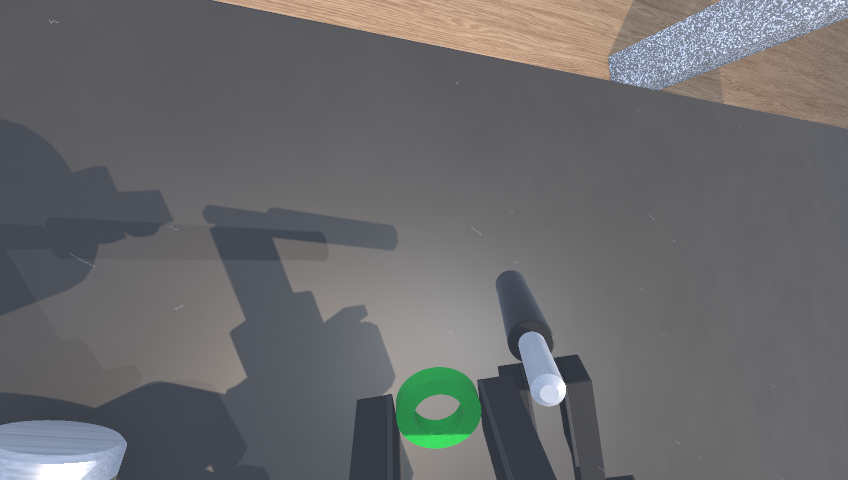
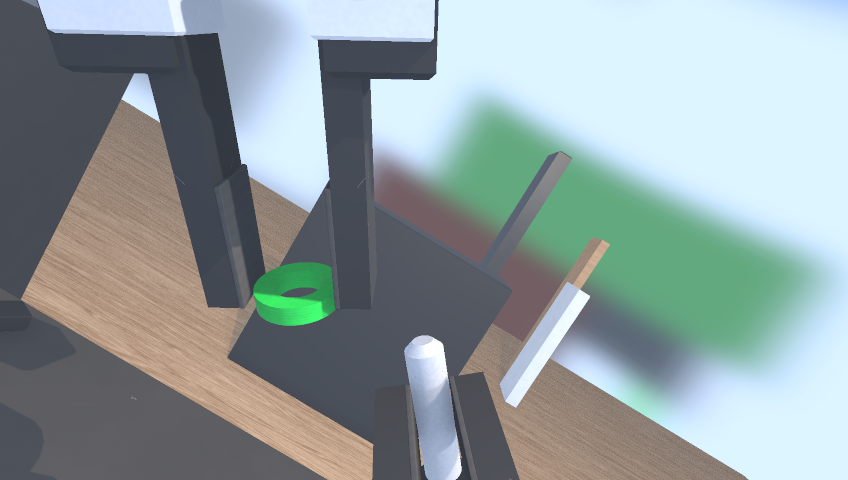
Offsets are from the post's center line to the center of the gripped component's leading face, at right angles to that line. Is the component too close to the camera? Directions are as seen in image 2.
No.
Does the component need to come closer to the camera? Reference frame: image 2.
Yes.
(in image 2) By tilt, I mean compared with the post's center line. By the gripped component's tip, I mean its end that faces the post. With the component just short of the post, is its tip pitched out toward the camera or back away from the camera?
Back away from the camera
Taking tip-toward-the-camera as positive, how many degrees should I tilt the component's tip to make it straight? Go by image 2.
16 degrees
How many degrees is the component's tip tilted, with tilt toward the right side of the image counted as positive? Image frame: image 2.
-6°
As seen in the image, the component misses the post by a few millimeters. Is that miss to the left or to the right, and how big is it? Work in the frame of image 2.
To the left, 23 mm
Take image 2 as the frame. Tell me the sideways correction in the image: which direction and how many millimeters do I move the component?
Right, 23 mm
